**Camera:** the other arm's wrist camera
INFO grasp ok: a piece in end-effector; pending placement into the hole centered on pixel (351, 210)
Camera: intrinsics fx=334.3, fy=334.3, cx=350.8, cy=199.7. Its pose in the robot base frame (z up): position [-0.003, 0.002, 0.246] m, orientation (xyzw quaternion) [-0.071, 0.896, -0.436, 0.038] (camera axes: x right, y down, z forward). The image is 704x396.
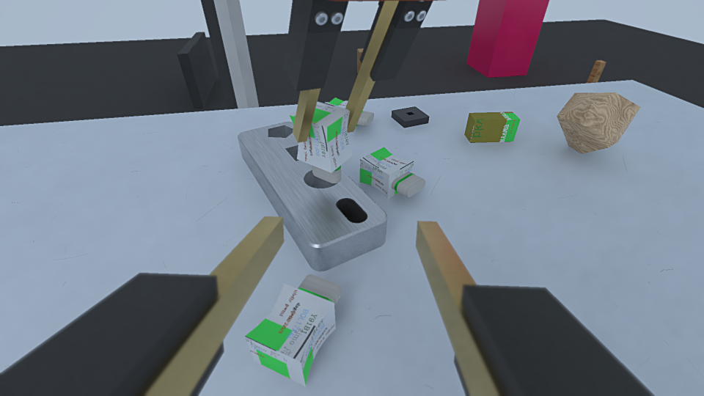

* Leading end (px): (327, 176)
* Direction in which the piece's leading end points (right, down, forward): [0.04, 0.75, 0.66]
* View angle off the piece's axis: 53 degrees
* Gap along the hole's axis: 14 mm
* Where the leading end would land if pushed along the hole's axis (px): (327, 190)
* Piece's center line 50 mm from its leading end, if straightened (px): (323, 121)
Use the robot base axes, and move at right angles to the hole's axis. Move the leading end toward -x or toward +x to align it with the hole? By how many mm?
-x, 25 mm
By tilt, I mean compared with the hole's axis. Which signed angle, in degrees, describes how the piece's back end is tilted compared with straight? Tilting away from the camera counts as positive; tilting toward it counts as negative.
-3°
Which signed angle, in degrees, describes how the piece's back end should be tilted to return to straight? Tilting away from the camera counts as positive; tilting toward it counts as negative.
+3°
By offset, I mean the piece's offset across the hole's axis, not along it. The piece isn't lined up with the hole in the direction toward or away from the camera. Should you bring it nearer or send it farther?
Nearer
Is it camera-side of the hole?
No.
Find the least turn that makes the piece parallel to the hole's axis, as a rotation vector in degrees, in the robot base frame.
[4, -2, 0]
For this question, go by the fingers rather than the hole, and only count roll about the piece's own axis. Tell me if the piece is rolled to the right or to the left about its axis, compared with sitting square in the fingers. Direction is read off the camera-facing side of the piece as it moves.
Right
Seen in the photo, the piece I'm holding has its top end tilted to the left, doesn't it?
Yes
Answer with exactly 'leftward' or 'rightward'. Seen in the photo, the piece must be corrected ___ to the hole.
rightward
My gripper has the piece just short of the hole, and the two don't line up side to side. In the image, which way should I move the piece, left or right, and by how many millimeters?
Right, 19 mm
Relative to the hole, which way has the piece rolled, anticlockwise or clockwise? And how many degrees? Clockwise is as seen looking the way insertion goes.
Anticlockwise, 25 degrees
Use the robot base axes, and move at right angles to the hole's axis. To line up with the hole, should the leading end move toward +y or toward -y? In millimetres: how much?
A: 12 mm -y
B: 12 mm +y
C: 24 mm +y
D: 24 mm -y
C
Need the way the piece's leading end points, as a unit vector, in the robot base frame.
[-0.03, -0.06, -1.00]
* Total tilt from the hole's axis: 4 degrees
